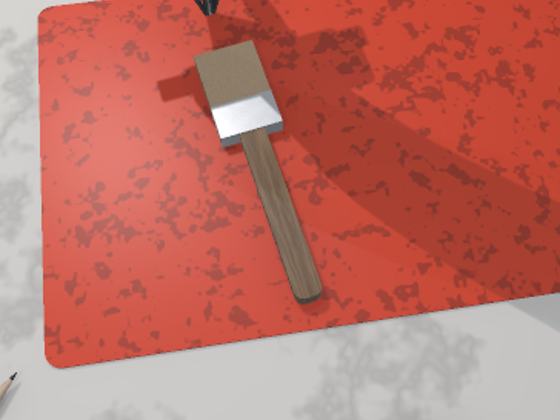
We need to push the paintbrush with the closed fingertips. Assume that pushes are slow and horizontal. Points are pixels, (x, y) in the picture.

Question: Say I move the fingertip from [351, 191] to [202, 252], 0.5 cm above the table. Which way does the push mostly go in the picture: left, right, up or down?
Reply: left

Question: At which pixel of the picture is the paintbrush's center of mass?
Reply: [255, 142]

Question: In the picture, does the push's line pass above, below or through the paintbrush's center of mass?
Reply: Below it

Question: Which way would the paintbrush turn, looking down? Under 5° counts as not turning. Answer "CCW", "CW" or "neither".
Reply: CW
